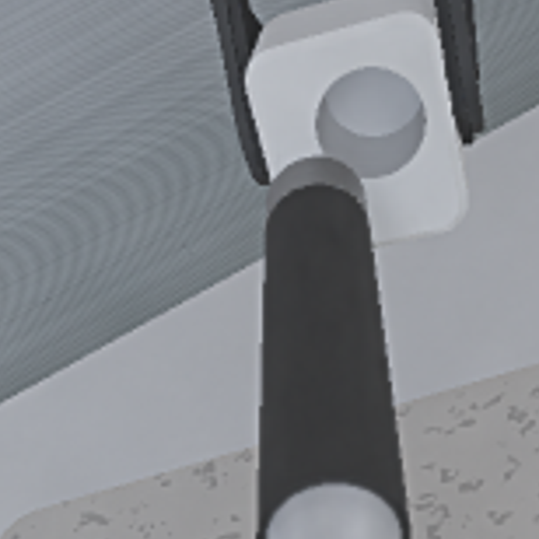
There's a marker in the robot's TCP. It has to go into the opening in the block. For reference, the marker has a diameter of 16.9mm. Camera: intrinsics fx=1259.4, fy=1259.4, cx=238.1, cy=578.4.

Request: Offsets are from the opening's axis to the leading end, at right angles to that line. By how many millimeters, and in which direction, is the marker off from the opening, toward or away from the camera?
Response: 13.9 mm away from the camera
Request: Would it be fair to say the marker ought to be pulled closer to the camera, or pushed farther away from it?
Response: pulled
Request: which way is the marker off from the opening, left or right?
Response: left
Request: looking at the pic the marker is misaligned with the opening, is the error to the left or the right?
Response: to the left
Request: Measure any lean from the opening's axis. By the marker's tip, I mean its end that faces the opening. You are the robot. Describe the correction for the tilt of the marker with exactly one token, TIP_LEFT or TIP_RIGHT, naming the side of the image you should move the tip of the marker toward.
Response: TIP_RIGHT
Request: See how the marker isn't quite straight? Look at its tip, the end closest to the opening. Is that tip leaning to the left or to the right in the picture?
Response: Left
